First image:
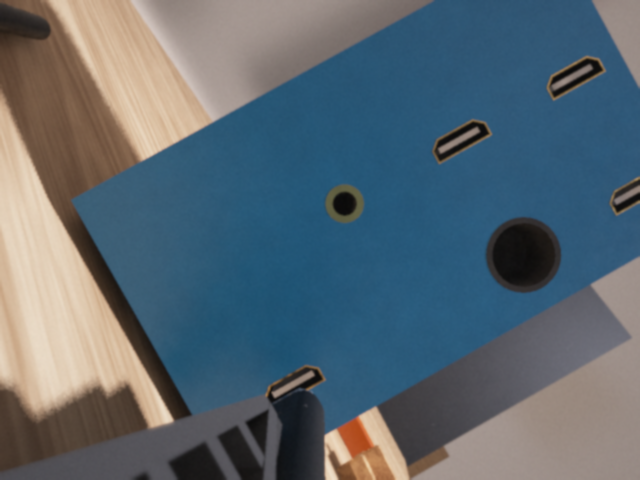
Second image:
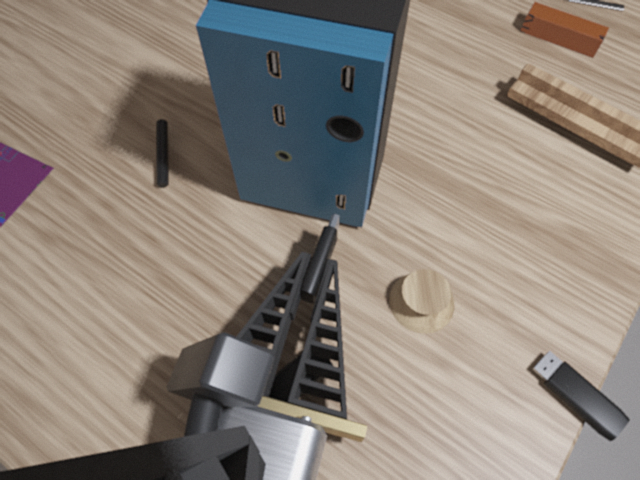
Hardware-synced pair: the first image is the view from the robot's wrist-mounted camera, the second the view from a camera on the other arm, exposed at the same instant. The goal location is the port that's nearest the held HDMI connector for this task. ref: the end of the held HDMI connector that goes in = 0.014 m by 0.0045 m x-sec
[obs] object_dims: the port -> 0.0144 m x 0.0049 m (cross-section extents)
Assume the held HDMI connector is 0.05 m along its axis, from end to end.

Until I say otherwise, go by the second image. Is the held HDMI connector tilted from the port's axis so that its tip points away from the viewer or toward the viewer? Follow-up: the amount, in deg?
toward, 0.4°

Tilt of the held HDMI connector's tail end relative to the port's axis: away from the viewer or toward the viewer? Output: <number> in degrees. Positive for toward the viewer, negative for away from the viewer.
-0.4

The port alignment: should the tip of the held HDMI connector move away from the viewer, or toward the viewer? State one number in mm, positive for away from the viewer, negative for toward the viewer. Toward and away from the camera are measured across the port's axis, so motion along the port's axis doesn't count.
-2

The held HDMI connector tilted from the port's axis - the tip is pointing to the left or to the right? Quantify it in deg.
right, 3.2°
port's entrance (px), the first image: [293, 385]
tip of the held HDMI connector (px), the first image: [284, 408]
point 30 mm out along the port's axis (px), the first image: [286, 445]
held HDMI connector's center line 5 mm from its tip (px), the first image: [282, 417]
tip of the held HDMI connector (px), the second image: [335, 220]
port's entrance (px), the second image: [340, 201]
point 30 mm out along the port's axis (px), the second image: [327, 245]
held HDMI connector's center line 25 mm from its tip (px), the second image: [321, 257]
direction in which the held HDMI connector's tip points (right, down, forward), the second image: [0.32, -0.84, 0.44]
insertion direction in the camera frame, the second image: [0.26, -0.86, 0.45]
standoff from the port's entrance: 12 mm
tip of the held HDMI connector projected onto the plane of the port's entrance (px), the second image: [340, 203]
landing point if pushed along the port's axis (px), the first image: [287, 388]
